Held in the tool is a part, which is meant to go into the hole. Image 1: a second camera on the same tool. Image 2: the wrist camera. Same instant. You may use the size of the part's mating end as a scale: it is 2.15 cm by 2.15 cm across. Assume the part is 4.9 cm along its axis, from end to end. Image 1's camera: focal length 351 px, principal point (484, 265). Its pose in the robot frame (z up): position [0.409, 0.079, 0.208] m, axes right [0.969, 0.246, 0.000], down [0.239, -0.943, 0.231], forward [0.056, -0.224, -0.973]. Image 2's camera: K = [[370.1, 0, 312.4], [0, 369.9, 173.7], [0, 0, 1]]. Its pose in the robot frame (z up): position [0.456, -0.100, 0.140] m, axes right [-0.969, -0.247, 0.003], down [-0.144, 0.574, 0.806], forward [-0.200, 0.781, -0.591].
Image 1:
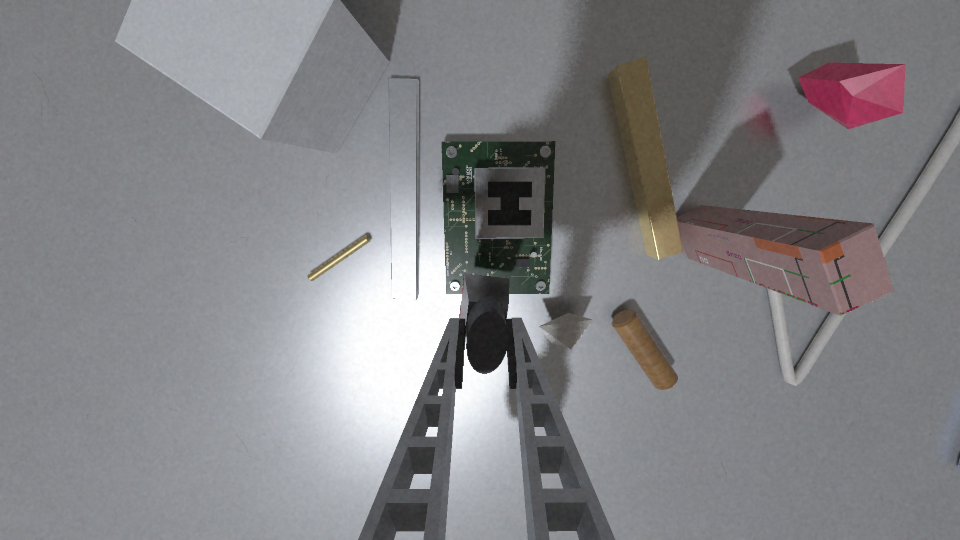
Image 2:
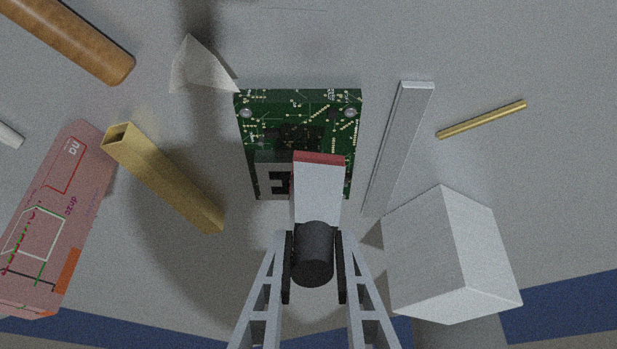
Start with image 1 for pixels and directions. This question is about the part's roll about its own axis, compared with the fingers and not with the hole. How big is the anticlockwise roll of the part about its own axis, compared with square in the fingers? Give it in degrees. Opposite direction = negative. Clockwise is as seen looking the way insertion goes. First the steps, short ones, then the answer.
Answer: Across its leading end, its midline runs from (462, 293) to (503, 297)
Square in the fingers, that would run from (462, 295) to (503, 295)
So it's rolled about 7° clockwise
Answer: -7
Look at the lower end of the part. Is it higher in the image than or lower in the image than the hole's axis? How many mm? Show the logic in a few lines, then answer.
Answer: Leading end at (483, 295), hole at (509, 203)
Gap along the axis ≈ 22.3 mm
Pushed straight in, it lands at (483, 282)
Its miss has a component of 79.1 px toward the bottom of the picture
Scale that way ≈ 1.81 px/mm
Offset = 79.1 / 1.81 = 43.7 mm
Answer: 43.7 mm lower
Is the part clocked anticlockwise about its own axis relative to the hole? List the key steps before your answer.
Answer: Across its leading end, its midline runs from (462, 293) to (503, 297)
Matched to the hole, that would run from (462, 295) to (503, 295)
So it's rolled about 7° clockwise
Answer: no
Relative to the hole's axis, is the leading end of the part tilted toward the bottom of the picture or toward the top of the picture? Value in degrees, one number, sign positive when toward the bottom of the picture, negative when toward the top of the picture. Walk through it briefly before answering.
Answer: Leading end at (483, 295)
30 mm back along its center line: (485, 320)
If it were straight, that would be at (482, 318)
The difference has a component of 2.7 px toward the bottom of the picture
At about 2.26 px/mm, that's 2.7 / 2.26 = 1.2 mm
Its rear end leans asin(1.2 / 30) = 2° that way, so its leading end points toward the top of the picture
Answer: -2
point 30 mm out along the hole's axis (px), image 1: (514, 207)
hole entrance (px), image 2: (290, 183)
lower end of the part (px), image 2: (316, 168)
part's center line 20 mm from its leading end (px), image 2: (314, 205)
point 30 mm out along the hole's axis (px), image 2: (288, 230)
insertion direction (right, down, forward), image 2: [0.00, -0.81, 0.59]
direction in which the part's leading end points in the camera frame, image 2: [0.03, -0.78, 0.62]
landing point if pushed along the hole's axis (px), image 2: (315, 130)
